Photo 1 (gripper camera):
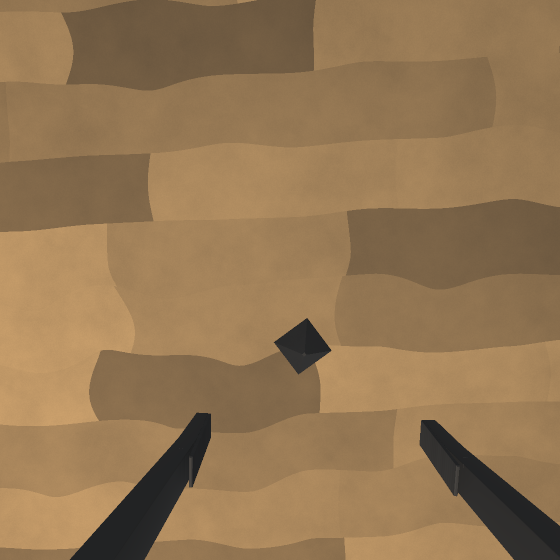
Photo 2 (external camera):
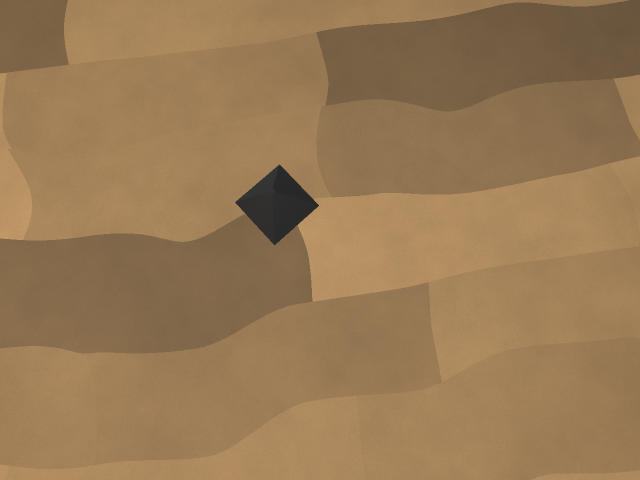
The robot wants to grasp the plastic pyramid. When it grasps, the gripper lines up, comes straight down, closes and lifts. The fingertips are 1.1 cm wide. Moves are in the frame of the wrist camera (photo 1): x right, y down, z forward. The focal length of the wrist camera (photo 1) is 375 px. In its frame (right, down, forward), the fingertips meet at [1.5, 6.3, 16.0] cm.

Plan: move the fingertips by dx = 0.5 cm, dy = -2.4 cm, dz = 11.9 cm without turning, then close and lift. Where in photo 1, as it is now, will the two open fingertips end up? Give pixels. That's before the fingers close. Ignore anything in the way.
[246, 331] and [366, 335]

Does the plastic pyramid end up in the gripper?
No

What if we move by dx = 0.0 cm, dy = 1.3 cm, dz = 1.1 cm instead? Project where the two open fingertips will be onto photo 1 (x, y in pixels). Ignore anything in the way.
[215, 444] and [411, 450]

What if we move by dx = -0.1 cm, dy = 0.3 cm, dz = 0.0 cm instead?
[208, 431] and [417, 438]
